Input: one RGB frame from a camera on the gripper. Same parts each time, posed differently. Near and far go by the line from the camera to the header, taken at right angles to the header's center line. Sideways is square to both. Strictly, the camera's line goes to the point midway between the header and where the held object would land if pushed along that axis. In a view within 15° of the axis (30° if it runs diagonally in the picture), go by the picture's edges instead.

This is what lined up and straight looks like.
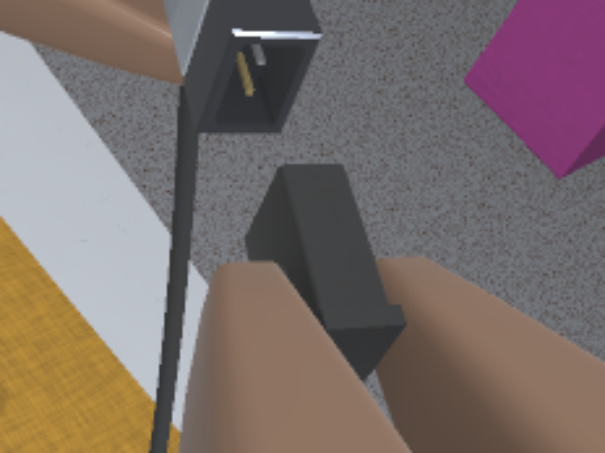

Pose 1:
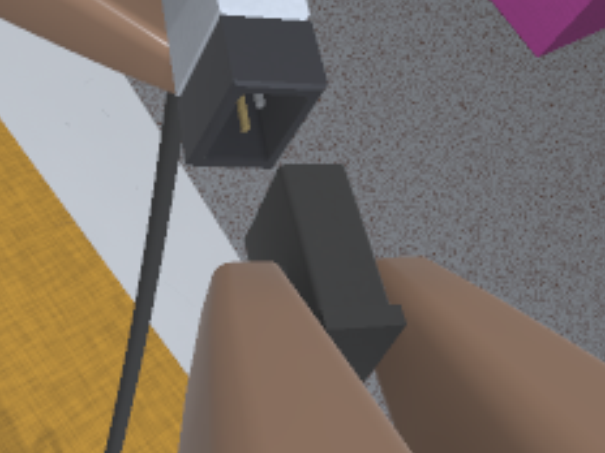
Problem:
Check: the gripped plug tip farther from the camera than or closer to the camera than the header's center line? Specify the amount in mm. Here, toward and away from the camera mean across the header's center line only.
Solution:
closer, 1 mm
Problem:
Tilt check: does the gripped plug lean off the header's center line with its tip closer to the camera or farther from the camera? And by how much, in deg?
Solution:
farther, 8.2 degrees
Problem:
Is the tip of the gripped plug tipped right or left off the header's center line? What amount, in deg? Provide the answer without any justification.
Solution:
left, 4.1 degrees
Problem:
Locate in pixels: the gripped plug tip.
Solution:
(292, 202)

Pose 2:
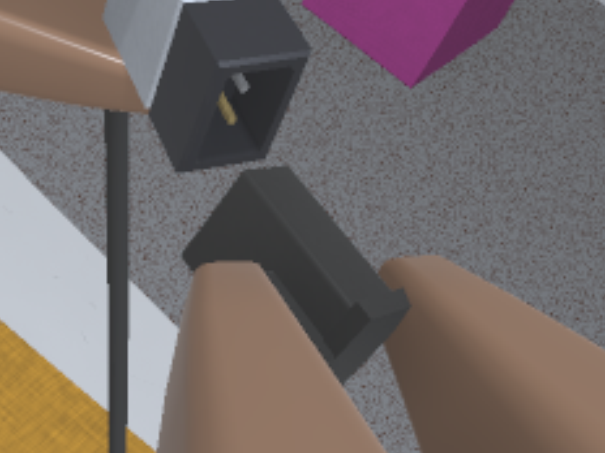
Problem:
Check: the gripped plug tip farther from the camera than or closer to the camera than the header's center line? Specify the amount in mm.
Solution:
farther, 3 mm
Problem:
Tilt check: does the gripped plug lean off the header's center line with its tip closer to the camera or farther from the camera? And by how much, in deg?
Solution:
closer, 6.0 degrees
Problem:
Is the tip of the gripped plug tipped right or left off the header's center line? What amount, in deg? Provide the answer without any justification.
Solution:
left, 9.8 degrees
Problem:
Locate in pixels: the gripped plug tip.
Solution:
(233, 210)

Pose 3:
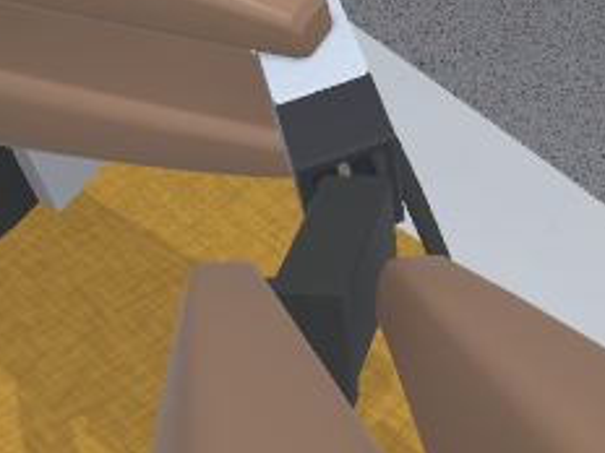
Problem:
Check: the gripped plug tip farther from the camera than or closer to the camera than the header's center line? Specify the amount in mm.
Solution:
0 mm
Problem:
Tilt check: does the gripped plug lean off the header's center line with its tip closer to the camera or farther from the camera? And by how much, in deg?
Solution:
farther, 24.6 degrees
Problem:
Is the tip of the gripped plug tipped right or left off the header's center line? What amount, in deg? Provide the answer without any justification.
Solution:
right, 23.9 degrees
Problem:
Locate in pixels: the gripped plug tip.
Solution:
(361, 223)

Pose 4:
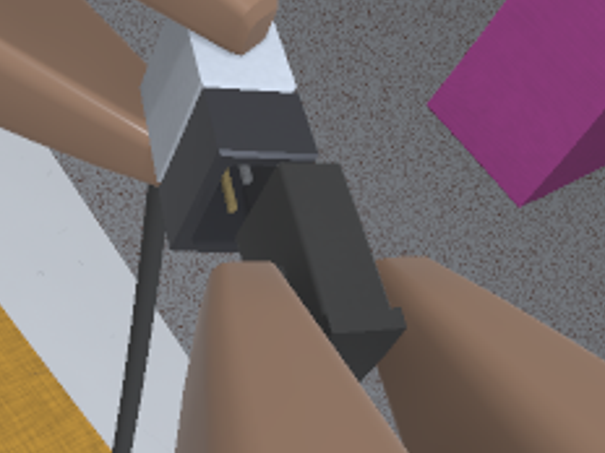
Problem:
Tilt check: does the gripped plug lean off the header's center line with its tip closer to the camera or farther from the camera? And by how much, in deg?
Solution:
closer, 3.0 degrees
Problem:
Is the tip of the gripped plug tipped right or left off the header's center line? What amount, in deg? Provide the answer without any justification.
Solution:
left, 1.4 degrees
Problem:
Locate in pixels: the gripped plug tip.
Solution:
(286, 200)

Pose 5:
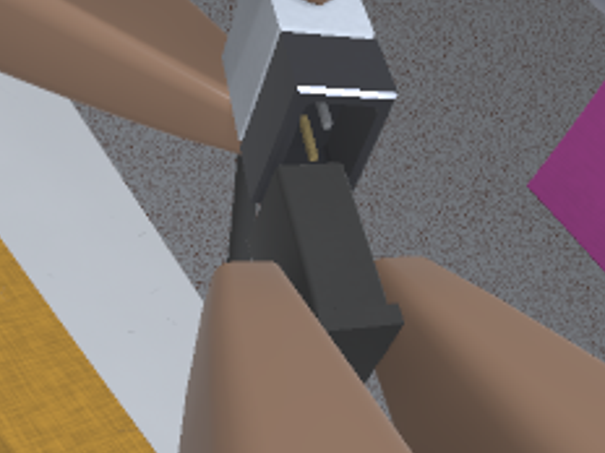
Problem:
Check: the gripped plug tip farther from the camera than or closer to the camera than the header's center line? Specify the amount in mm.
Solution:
farther, 4 mm
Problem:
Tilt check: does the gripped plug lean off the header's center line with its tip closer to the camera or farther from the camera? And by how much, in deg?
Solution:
closer, 6.1 degrees
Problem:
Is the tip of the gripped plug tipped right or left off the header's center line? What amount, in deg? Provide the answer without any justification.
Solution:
left, 2.5 degrees
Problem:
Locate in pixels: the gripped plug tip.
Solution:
(293, 202)

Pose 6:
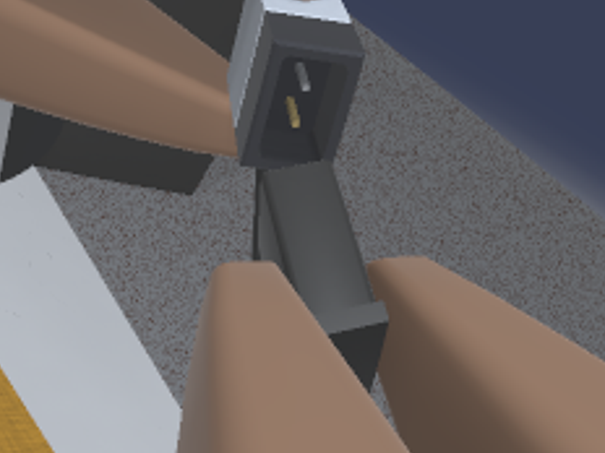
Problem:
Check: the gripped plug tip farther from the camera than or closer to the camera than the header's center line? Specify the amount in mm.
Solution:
farther, 2 mm
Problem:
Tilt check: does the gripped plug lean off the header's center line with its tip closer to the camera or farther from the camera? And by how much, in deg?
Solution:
closer, 21.7 degrees
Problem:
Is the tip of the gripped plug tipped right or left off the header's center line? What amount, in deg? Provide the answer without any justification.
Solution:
left, 2.7 degrees
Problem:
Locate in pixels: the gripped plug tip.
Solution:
(293, 202)

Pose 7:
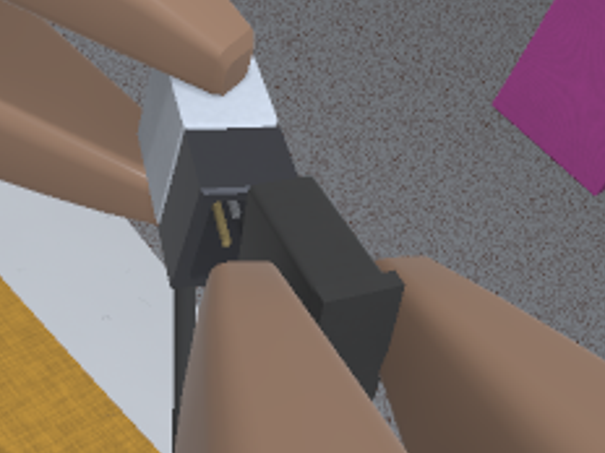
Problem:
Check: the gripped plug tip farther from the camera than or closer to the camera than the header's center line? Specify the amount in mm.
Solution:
closer, 2 mm
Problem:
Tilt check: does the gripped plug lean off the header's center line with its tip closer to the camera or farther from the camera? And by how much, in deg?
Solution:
farther, 10.3 degrees
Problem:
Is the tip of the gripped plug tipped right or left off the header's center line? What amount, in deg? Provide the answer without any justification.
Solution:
left, 9.3 degrees
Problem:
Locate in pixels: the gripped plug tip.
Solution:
(273, 228)
